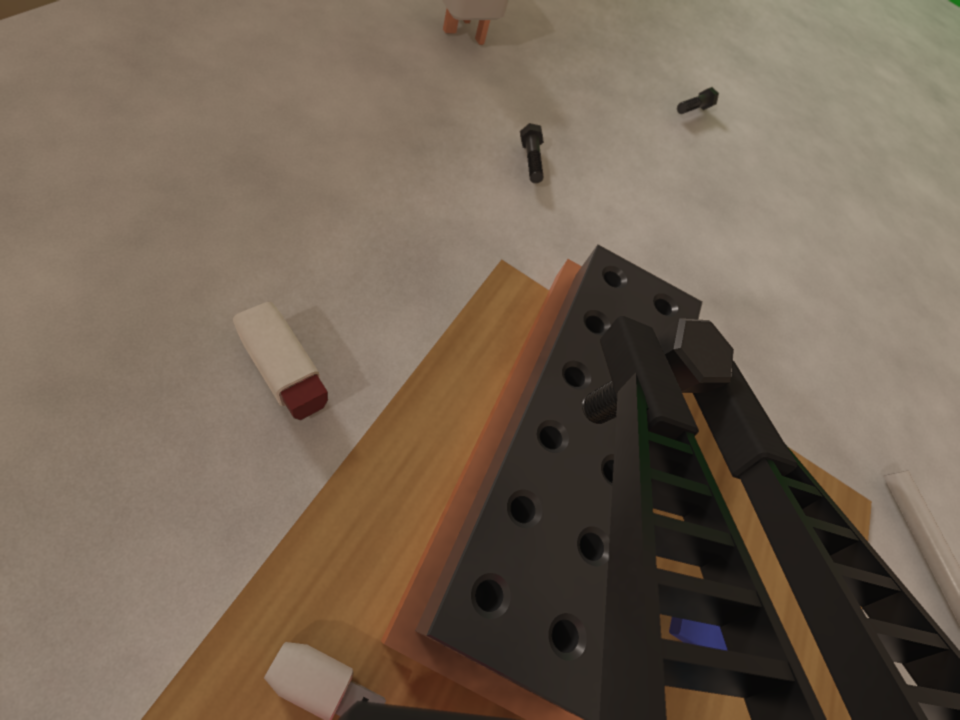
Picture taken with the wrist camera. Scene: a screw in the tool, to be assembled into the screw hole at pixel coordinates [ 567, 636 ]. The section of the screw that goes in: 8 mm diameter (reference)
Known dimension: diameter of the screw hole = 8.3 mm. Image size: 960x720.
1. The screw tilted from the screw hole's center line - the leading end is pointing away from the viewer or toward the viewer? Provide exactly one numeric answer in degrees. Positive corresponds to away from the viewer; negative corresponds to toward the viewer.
-5
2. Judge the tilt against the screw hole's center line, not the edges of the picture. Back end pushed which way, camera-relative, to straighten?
Toward the camera.
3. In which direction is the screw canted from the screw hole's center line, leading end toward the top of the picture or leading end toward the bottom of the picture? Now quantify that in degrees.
up, 4°
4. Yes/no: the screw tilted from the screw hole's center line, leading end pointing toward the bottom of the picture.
no
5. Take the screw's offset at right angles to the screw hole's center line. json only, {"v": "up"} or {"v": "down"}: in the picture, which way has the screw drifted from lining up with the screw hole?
{"v": "up"}
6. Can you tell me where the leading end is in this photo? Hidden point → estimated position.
[595, 409]
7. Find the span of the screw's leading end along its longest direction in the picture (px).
32 px
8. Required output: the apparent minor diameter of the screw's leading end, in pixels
25 px
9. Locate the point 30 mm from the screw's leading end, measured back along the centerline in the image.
[682, 362]
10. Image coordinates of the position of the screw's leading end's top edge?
[590, 394]
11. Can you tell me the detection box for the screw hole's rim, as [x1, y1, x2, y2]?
[553, 619, 581, 653]
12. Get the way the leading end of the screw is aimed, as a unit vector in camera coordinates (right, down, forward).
[-0.34, 0.39, 0.86]
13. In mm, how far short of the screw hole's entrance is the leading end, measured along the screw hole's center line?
43.6 mm
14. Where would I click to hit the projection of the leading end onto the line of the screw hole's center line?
[657, 650]
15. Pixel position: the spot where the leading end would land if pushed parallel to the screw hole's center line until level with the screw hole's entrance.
[533, 455]
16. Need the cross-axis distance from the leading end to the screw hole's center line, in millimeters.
51.3 mm
